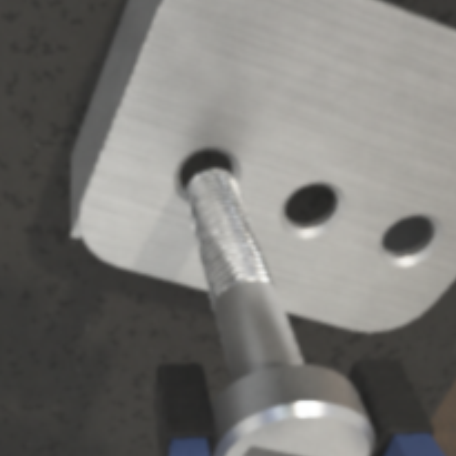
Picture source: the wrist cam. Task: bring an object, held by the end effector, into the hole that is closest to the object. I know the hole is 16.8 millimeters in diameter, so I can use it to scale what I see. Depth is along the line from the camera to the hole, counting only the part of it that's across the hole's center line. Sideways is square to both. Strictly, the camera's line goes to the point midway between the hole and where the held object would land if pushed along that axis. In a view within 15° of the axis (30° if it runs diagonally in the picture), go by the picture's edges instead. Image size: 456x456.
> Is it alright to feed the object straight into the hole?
Yes. It's lined up and straight, so slide it straight in.

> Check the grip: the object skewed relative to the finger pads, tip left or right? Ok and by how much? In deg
0 deg
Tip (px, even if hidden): (211, 191)
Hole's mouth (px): (207, 177)
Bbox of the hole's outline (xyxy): [179, 152, 234, 201]
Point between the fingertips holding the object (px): (272, 383)
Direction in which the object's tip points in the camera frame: [-0.01, -0.66, 0.75]
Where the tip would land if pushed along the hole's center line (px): (207, 177)
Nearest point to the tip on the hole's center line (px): (211, 191)
